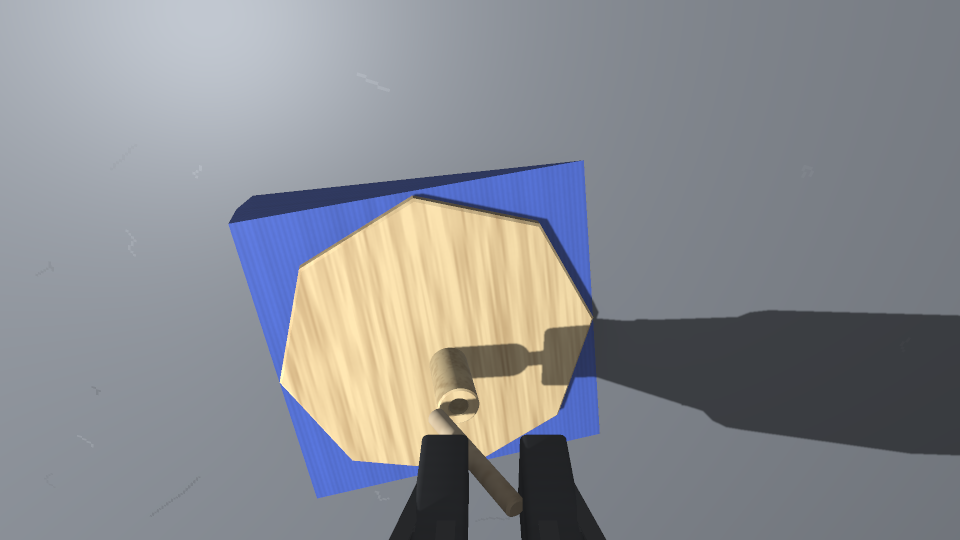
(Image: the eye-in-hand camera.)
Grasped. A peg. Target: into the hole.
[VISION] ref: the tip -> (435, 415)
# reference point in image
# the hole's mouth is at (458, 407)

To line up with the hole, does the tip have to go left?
no

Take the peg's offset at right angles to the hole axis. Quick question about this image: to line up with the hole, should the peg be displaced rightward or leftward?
It should be displaced rightward.

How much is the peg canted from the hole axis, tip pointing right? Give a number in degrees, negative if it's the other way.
-19.9

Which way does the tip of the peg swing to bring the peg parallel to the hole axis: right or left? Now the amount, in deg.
19.9° right
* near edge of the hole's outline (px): (457, 399)
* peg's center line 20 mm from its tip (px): (480, 466)
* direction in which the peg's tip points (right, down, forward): [-0.50, -0.32, 0.80]
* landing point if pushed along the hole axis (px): (434, 410)
